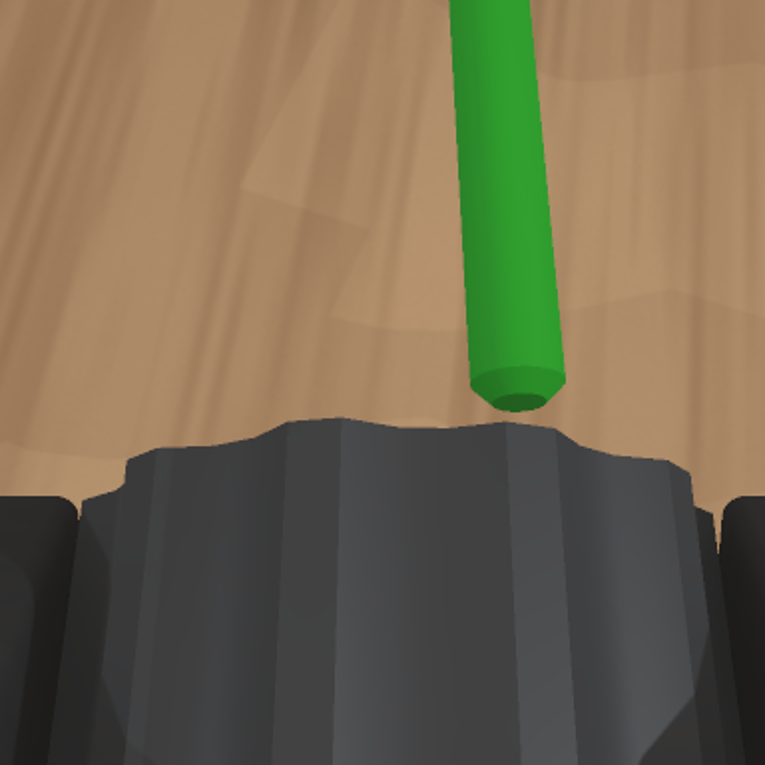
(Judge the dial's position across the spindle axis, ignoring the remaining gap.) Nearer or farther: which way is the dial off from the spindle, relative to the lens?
Nearer
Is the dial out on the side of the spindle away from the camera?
No
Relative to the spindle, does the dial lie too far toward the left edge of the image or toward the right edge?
It lies too far toward the left edge.
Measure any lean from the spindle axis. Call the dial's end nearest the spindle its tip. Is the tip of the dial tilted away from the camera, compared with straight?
Yes
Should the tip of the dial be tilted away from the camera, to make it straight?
No
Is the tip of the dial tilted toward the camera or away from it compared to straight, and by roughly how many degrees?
Away from the camera, 2°
